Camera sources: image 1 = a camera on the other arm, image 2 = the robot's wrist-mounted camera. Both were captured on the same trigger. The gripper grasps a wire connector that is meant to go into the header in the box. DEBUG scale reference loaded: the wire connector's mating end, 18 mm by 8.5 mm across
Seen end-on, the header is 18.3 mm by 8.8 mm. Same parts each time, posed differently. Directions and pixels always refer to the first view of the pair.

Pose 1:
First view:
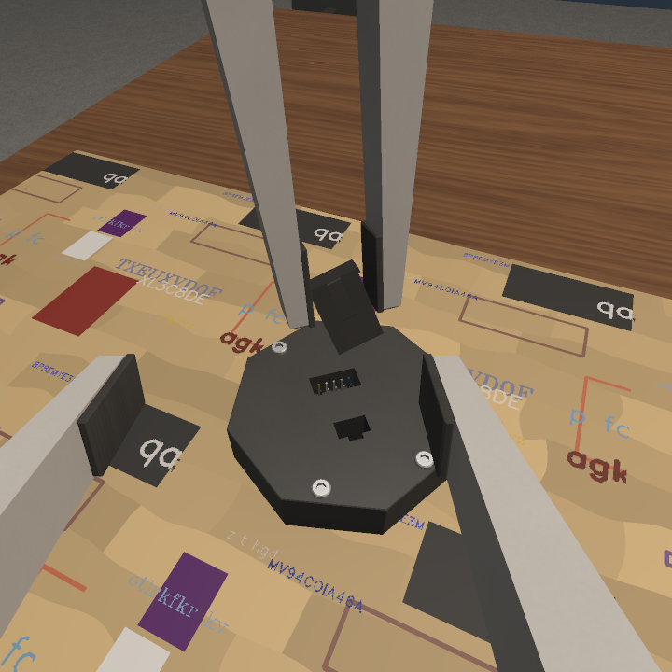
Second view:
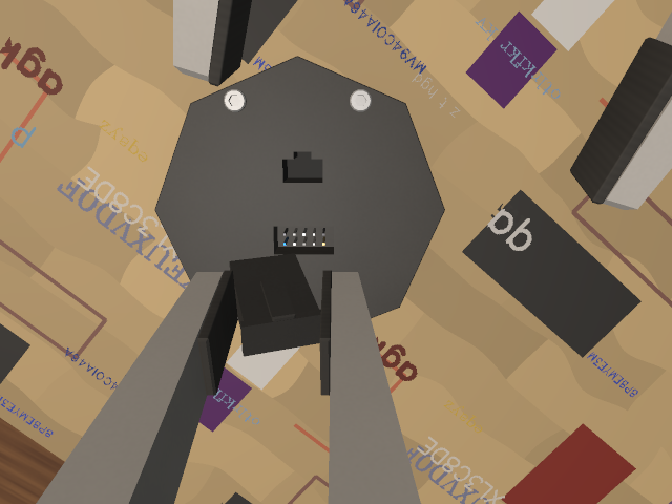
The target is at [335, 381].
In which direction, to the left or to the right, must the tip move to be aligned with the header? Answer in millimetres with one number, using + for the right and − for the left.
-8.4
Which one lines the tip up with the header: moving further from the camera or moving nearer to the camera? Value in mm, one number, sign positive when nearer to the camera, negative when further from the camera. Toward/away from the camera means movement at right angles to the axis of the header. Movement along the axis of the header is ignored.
8.0
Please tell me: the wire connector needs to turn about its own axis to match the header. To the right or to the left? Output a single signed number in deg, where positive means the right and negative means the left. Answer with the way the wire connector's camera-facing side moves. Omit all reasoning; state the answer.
0.0
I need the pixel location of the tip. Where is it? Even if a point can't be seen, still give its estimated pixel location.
[358, 339]
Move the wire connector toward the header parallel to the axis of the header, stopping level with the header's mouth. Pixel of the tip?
[357, 366]

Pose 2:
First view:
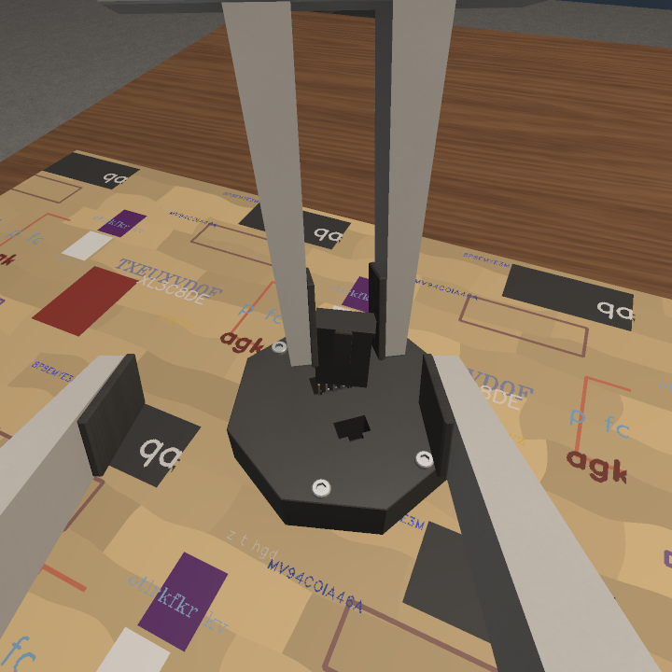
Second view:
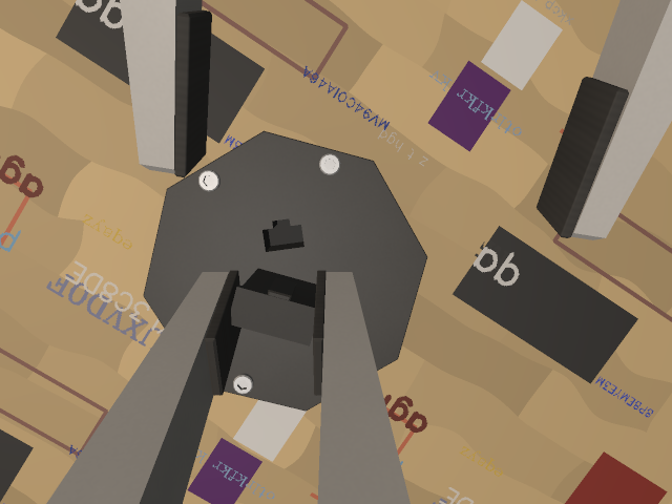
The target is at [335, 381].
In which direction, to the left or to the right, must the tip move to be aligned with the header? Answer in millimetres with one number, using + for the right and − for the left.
-2.7
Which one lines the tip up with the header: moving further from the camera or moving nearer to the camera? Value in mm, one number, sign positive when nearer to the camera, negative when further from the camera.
-6.9
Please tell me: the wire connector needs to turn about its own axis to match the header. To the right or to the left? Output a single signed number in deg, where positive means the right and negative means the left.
23.4
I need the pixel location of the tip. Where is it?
[342, 376]
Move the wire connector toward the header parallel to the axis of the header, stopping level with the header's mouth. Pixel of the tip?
[342, 396]

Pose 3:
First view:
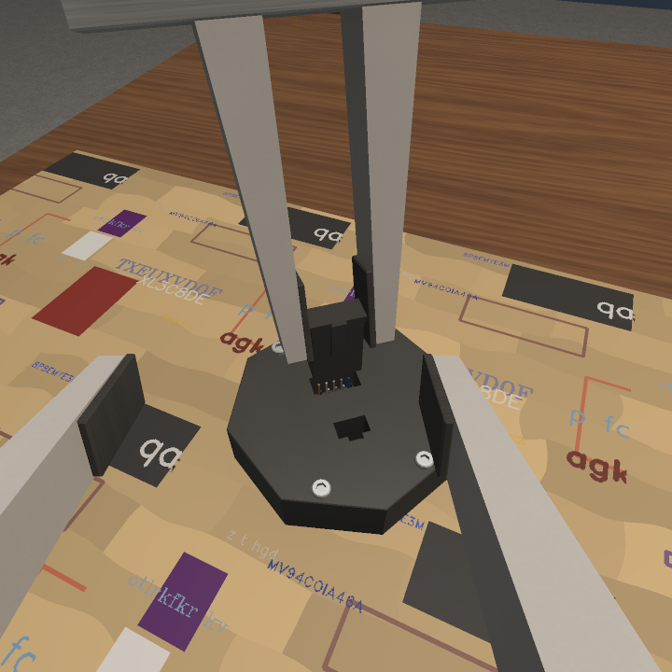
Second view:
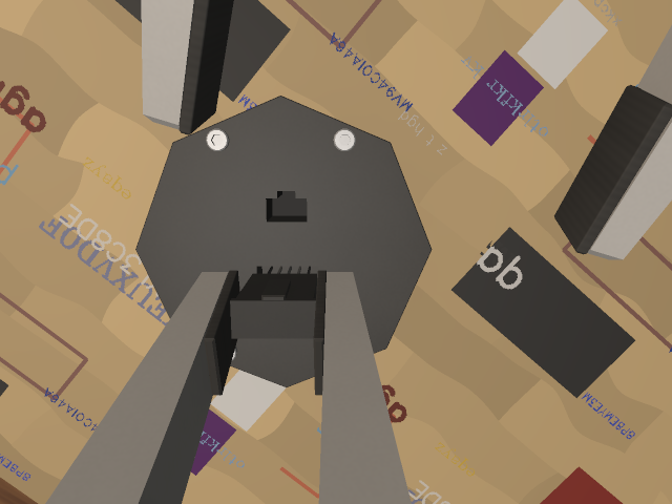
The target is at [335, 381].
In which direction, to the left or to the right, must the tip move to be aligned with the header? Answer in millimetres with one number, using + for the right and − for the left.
0.1
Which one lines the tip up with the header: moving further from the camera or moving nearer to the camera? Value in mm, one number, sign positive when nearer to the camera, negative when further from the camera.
-0.1
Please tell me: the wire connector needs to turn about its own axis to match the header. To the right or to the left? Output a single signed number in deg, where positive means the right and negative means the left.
0.0
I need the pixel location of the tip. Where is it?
[334, 367]
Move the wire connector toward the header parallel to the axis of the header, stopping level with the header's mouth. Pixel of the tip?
[334, 381]

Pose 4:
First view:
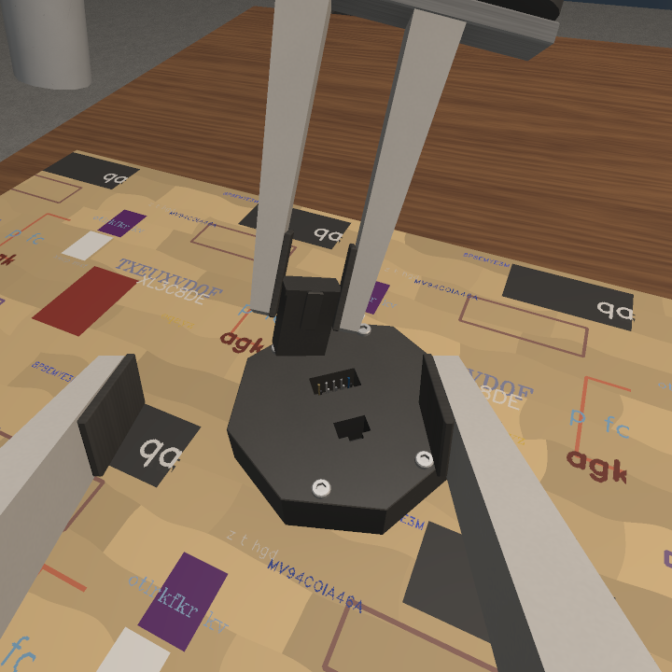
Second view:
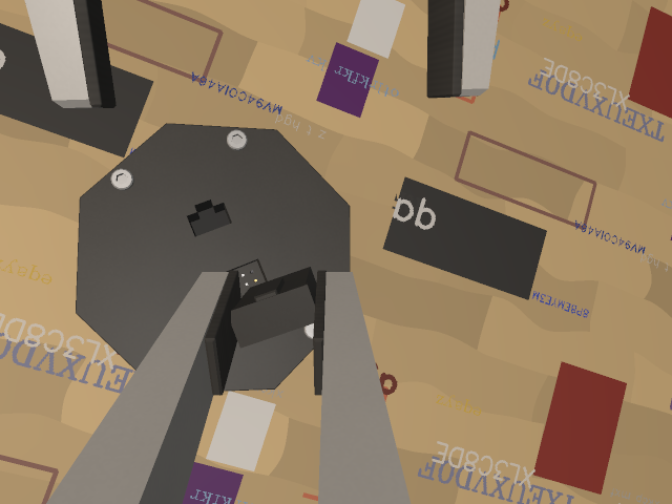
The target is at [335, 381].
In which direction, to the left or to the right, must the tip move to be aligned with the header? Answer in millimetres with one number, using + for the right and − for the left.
13.2
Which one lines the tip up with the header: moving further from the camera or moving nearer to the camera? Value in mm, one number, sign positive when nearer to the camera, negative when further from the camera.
4.5
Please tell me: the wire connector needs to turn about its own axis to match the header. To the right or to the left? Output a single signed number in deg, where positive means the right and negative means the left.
2.1
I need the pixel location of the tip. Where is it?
[298, 348]
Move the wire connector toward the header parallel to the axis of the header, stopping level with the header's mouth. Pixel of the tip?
[300, 374]
